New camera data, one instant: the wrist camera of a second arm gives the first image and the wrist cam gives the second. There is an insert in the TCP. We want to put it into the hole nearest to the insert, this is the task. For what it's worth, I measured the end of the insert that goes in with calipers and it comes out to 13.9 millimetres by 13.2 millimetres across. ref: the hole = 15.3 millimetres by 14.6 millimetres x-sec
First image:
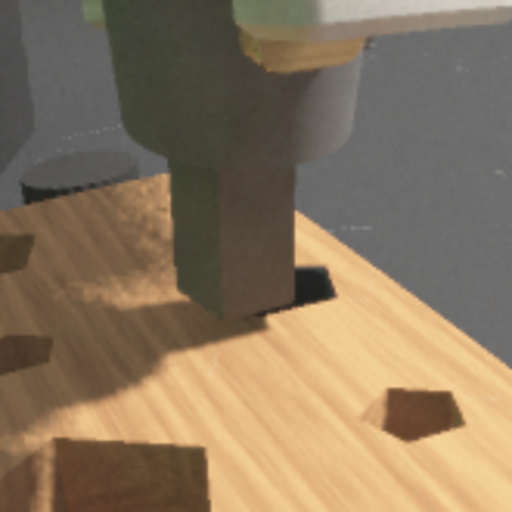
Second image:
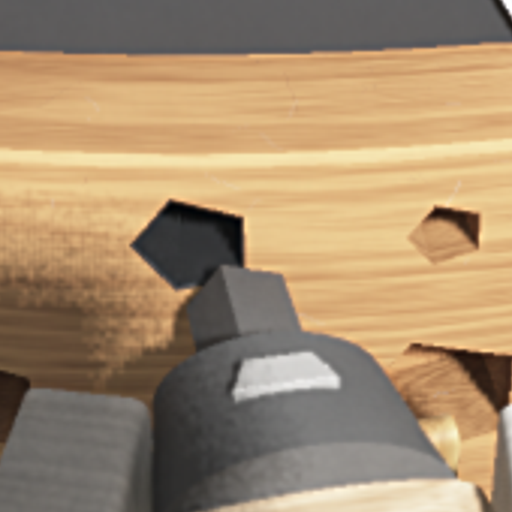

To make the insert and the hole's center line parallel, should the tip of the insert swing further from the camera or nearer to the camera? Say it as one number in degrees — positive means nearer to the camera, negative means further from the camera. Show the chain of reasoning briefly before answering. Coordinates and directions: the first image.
If it were straight, the insert would be seen about 66° from end-on
It's seen about 58° from end-on
Its rear end leans 66 - 58 = 8° nearer to the camera, so its tip points further from the camera
=> +8
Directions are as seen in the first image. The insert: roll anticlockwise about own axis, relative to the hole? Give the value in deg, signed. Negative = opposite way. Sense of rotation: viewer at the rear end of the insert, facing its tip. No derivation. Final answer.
0
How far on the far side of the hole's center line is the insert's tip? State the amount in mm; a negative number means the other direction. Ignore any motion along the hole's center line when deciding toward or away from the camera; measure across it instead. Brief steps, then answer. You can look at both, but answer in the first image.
The first image: tip at (239, 288), hole at (275, 286)
The second image: tip at (239, 299), hole at (193, 246)
Let g be the gap along the axis, d the offset away from the first image's camera, and s the offset to the right in the first image
s ≈ -4.3 mm
In the first image it looks 0.2 mm out along the axis: 0.91 g + 0.41 d + 0.01 s = 0.2
In the second image it looks 6.3 mm across the axis (right is positive): -0.96 d + 0.29 s = 6.3
Solving: g = 3.8 mm, d = -7.9 mm
=> -7.9
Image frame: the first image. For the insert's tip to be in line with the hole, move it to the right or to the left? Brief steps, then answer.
Tip at (239, 288), hole at (275, 286)
Gap along the axis ≈ 3.8 mm
Pushed straight in, it lands at (241, 317)
Its miss has a component of 36.2 px to the left
Scale that way ≈ 8.31 px/mm
Offset = 36.2 / 8.31 = 4.4 mm
=> right
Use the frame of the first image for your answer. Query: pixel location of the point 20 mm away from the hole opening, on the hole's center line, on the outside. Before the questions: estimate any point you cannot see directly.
(265, 132)
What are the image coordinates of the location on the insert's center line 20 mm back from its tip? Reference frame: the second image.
(267, 392)
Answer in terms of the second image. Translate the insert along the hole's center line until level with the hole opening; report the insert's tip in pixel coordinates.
(238, 283)
